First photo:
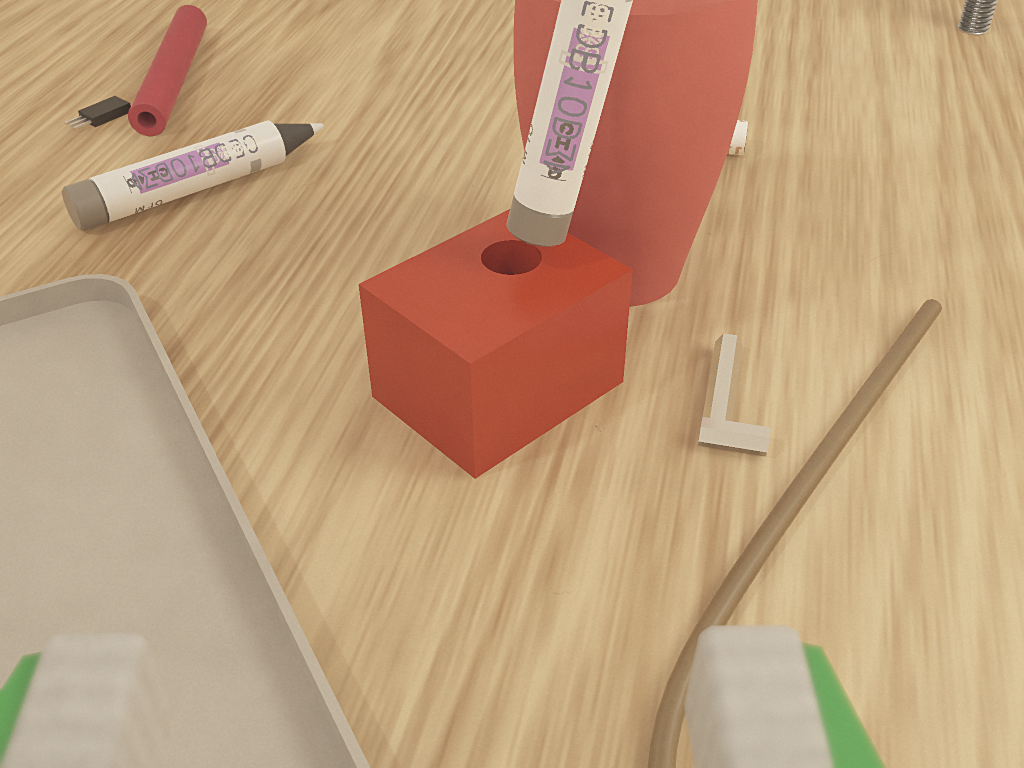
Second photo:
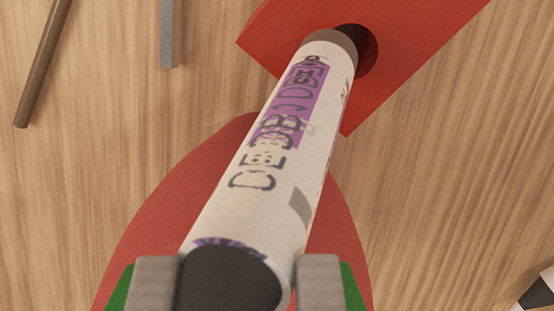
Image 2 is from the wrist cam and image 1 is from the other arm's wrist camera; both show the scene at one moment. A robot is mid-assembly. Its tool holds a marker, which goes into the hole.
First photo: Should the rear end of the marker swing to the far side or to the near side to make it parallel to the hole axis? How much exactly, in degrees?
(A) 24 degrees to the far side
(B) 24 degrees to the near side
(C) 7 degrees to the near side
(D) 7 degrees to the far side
C

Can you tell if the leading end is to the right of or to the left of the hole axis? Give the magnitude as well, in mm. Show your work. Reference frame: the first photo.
Leading end at (535, 233), hole at (511, 257)
Gap along the axis ≈ 9.3 mm
Pushed straight in, it lands at (535, 260)
Its miss has a component of 23.7 px right
Scale that way ≈ 3.33 px/mm
Offset = 23.7 / 3.33 = 7.1 mm
So: Right, 7.1 mm

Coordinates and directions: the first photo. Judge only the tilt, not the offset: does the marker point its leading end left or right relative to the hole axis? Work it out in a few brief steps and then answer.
Leading end at (535, 233)
50 mm back along its center line: (578, 68)
If it were straight, that would be at (537, 72)
The difference has a component of 42.6 px right
At about 3.76 px/mm, that's 42.6 / 3.76 = 11.3 mm
Its rear end leans asin(11.3 / 50) = 13° that way, so its leading end points left
So: Left
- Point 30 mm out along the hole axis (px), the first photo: (510, 168)
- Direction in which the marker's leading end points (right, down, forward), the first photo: [-0.22, 0.81, 0.55]
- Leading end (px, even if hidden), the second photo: (328, 56)
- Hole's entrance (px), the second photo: (349, 52)
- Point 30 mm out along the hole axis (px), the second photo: (361, 80)
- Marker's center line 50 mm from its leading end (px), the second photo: (289, 146)
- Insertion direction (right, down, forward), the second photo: [0.04, -0.44, 0.90]
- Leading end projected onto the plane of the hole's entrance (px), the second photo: (326, 49)
